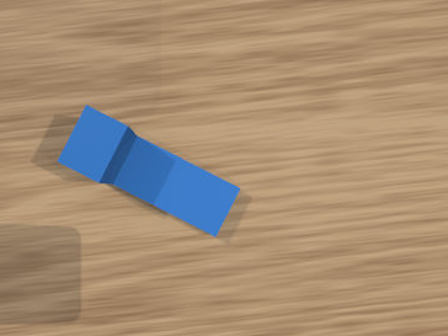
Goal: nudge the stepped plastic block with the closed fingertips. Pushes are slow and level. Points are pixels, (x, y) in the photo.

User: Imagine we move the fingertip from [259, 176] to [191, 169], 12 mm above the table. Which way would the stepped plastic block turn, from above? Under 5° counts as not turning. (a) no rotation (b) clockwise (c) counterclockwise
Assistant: b
